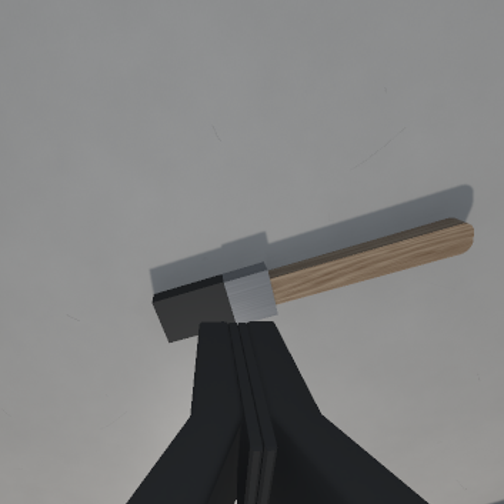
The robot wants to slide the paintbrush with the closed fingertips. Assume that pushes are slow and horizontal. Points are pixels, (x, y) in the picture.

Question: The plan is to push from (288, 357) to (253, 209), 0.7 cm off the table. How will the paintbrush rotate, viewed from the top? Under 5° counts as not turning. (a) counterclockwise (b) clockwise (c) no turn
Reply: b

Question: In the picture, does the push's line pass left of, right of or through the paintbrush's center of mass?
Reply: Left of it

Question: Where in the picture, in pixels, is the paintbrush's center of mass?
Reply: (284, 284)

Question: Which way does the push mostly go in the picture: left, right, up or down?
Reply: up
